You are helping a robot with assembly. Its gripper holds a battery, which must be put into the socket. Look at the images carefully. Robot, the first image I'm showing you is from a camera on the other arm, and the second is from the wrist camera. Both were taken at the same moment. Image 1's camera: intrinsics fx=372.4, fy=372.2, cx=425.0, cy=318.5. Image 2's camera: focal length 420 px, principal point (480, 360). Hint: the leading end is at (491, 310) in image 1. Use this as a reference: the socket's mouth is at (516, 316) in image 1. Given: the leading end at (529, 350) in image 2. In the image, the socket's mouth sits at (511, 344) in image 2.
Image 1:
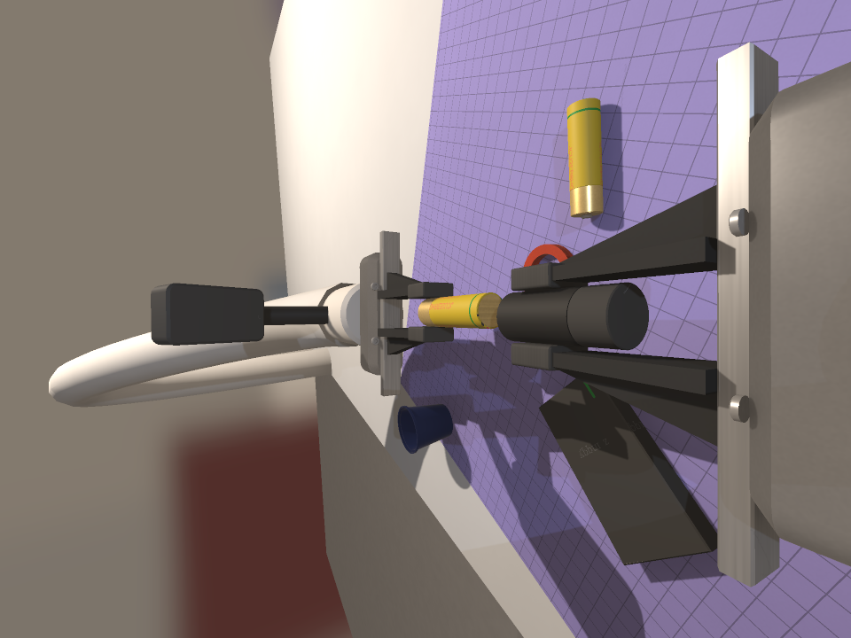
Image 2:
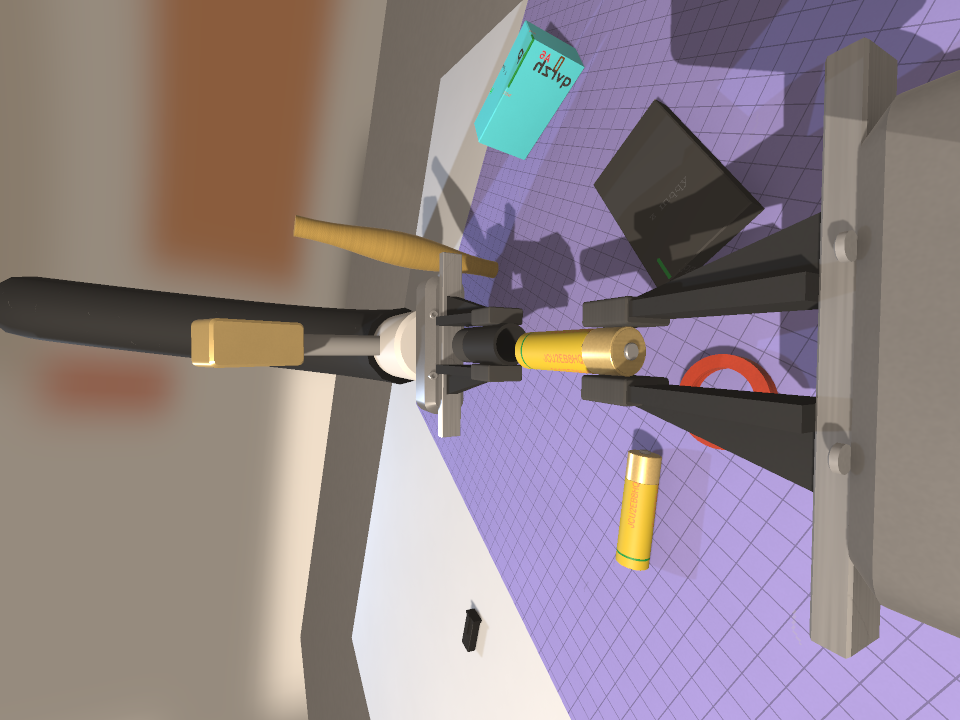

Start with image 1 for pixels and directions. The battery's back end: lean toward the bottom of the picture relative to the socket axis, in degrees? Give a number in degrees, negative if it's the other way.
0.0
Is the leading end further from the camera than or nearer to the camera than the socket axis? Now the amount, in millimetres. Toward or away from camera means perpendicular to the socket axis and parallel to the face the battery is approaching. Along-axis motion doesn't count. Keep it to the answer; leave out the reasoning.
0.0 mm
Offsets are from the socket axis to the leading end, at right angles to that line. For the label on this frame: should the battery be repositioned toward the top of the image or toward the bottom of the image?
Bottom
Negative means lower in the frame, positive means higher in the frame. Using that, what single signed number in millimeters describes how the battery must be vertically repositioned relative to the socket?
-2.5 mm
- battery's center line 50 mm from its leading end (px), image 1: (430, 312)
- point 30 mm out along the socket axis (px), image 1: (468, 317)
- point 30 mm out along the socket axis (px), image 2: (556, 343)
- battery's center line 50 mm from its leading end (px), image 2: (629, 351)
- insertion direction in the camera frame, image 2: [-0.46, -0.02, 0.89]
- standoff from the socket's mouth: 13.7 mm
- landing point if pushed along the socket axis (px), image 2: (511, 350)
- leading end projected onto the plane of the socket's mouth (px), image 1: (515, 309)
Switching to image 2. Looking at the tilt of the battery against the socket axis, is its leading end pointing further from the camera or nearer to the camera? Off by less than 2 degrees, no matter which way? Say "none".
none
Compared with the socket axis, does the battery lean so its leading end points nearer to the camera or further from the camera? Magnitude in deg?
0.0 degrees
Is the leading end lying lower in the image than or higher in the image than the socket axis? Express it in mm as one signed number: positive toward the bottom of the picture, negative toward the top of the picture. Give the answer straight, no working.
2.5
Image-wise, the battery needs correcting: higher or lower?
Higher
